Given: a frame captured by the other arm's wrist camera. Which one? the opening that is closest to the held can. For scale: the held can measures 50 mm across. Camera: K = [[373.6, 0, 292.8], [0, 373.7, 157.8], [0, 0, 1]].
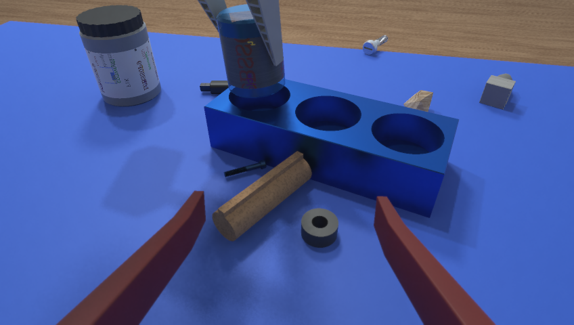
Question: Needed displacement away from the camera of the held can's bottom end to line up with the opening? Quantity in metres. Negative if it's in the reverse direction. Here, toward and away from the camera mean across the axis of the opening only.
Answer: 0.0025
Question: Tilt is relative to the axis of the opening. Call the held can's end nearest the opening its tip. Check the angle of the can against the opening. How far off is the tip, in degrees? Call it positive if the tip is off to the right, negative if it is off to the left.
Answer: +3°
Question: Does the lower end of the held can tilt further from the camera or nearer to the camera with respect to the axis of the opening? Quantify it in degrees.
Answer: nearer, 3°
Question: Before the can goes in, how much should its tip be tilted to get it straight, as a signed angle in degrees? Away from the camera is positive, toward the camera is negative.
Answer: +3°
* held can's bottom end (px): (257, 86)
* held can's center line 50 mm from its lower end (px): (250, 29)
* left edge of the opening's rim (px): (228, 96)
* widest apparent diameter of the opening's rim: 62 px
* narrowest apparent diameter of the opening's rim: 30 px
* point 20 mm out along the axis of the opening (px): (258, 74)
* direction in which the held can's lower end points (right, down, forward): [0.06, 0.80, 0.59]
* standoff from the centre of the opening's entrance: 0.0103 m
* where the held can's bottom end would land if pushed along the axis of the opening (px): (258, 96)
